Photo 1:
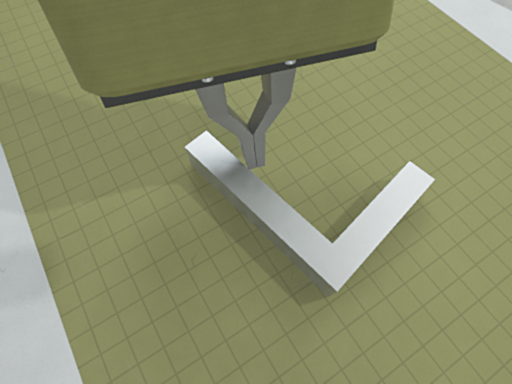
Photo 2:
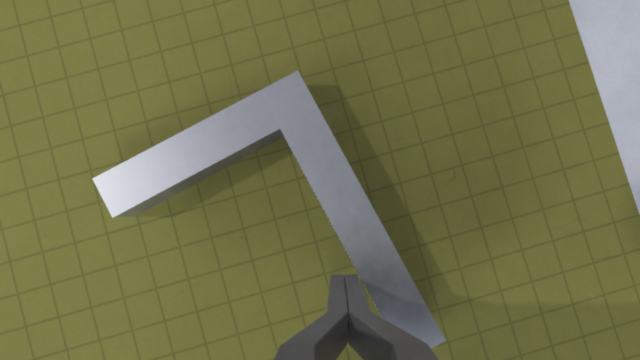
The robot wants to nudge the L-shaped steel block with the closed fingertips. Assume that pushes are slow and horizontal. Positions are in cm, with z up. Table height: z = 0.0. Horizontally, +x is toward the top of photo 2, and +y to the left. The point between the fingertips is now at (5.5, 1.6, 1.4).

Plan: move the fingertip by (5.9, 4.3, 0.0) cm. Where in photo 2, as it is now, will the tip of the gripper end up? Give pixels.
(224, 124)

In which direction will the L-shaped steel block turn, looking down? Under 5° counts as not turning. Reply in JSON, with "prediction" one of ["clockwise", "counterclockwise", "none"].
{"prediction": "none"}

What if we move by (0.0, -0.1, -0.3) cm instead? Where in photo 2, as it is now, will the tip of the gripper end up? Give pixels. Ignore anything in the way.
(346, 287)

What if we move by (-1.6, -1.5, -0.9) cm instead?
(381, 326)
